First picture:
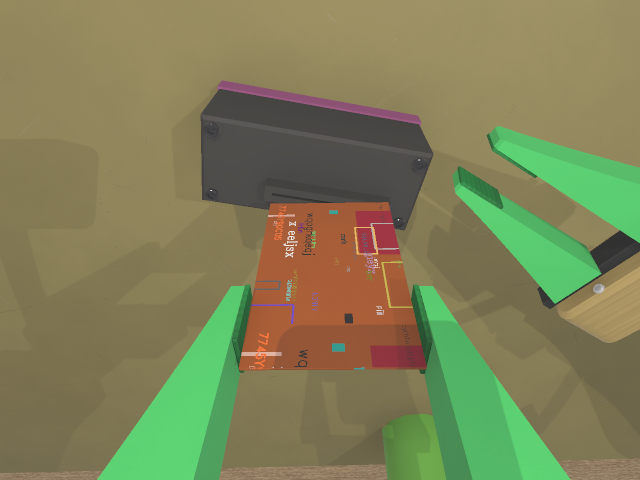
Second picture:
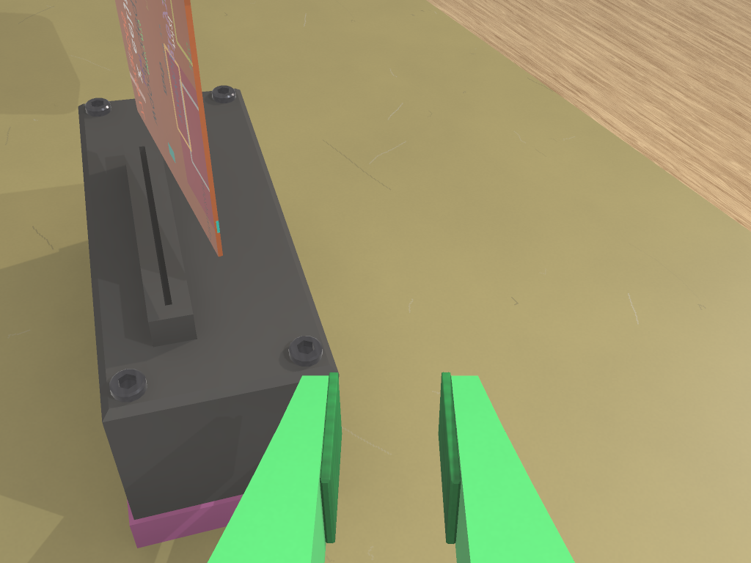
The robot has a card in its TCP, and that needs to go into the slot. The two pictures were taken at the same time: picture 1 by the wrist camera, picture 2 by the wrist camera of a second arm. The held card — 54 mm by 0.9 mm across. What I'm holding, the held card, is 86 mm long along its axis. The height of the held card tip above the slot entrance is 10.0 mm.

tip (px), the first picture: (329,203)
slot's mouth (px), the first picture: (327,202)
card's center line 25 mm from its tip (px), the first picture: (329,237)
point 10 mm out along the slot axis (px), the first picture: (327,214)
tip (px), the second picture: (176,176)
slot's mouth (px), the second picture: (153,217)
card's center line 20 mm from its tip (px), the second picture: (161,94)
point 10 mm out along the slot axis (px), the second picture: (147,180)
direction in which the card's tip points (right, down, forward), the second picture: [-0.05, 0.69, 0.73]
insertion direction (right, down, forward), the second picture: [-0.06, 0.70, 0.71]
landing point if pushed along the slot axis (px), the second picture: (181,212)
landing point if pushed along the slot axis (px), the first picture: (329,192)
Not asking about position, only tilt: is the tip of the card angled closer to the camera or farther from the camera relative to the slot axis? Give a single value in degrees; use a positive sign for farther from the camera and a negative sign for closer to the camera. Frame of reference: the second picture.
+1
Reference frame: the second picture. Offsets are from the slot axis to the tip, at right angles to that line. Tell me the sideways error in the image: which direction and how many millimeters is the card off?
Right, 6 mm
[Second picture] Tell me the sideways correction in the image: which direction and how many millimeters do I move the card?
Left, 6 mm
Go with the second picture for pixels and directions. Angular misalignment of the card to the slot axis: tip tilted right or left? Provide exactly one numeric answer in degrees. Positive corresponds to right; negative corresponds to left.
+1
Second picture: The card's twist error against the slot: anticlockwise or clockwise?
The twist error is anticlockwise.
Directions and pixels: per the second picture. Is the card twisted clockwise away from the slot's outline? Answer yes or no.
No
